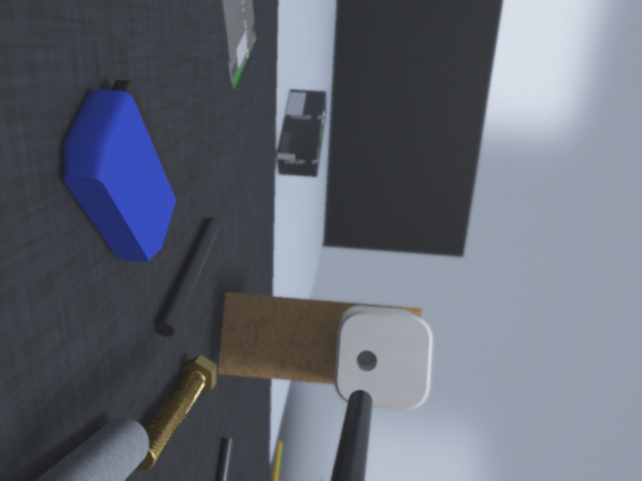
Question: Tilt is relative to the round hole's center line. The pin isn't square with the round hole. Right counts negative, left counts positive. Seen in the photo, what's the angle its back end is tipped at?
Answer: 5°
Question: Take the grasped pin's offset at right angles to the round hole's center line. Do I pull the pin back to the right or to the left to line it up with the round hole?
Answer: right
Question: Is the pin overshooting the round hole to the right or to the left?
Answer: left
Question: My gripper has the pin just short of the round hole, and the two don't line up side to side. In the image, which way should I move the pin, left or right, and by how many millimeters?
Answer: Right, 4.1 mm
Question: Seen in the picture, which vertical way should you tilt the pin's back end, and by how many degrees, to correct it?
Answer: Up, 9°
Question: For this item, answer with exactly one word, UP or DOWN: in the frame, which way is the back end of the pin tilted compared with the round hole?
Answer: DOWN
